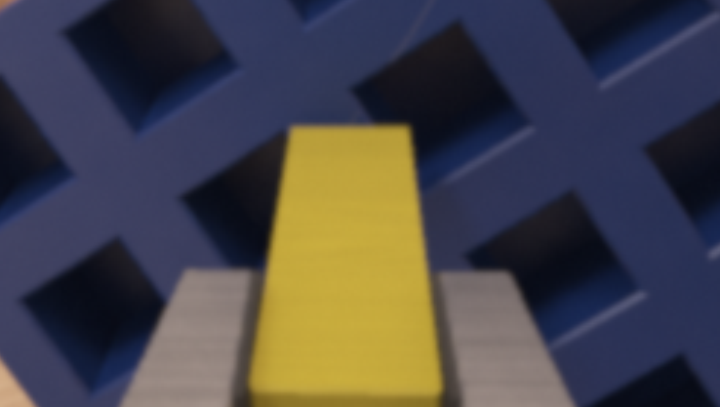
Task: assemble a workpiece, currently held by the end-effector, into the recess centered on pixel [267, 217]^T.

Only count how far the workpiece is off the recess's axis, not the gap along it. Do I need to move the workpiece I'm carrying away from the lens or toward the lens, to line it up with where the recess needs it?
I need to move it away from the lens.
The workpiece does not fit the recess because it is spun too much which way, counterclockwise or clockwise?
clockwise
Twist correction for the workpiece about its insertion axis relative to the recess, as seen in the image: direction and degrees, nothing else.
counterclockwise 33.4°
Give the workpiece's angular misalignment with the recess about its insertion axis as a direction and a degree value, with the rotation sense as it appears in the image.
clockwise 33.4 deg
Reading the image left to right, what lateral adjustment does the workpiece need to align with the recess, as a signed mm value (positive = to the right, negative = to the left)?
-10.0 mm
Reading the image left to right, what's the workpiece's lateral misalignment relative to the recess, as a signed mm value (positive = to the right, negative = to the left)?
+10.0 mm
